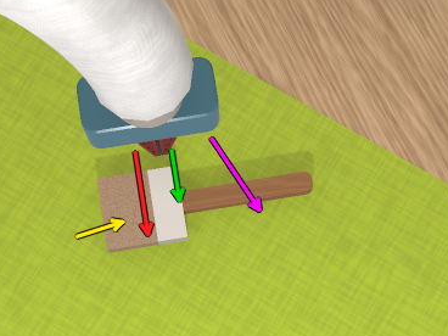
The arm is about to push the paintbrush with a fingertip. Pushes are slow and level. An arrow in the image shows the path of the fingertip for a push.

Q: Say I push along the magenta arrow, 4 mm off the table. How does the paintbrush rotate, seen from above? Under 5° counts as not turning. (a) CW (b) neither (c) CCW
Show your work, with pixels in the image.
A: The push goes from (211, 138) to (259, 210).
In the image, it goes mostly down.
The center of mass is at (178, 203).
The push's line passes right of the center of mass.
Pushing down, right of the center of mass, turns it clockwise.
Answer: a
